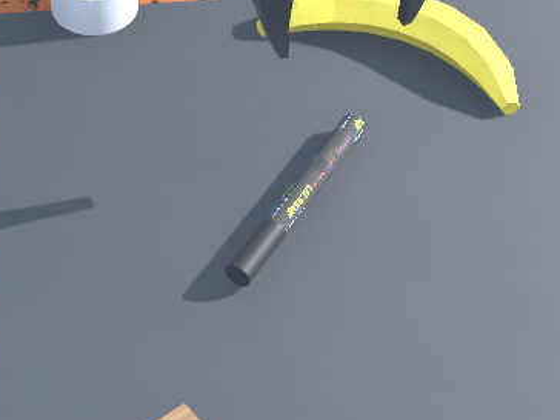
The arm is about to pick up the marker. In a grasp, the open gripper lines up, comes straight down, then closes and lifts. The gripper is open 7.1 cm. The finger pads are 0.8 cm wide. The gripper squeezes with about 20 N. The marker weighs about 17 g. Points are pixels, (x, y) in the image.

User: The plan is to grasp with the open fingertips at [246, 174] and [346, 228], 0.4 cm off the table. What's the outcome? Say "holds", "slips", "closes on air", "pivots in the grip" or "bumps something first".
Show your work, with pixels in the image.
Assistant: Way in: clear.
The fingers overlap it by 1.2 cm from their tips.
Width at the pads: 1.5 cm
Once gripped, the pads press on it head-on.
Weight: about 17 g
Center of mass: [298, 196], 0.1 cm horizontally from the middle of where it's gripped
The pads can hold that.
Answer: holds
